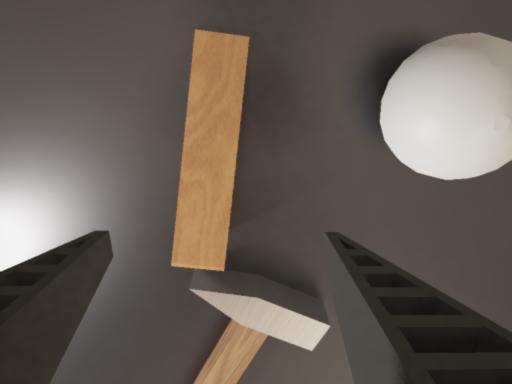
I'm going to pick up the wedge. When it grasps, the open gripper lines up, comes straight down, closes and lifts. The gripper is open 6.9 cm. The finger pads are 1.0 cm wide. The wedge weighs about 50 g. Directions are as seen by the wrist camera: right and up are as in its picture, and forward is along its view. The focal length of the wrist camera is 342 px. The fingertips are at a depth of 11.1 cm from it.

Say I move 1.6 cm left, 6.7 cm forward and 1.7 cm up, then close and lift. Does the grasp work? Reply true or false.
false

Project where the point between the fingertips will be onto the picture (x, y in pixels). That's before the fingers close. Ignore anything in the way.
(201, 191)
